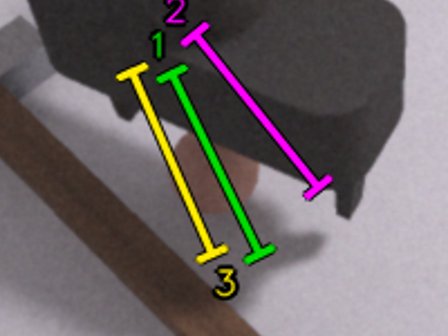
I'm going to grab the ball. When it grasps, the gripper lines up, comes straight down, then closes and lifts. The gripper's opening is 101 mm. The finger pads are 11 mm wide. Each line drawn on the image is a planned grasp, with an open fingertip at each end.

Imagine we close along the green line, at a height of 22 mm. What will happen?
It's held firmly, and lifts cleanly.
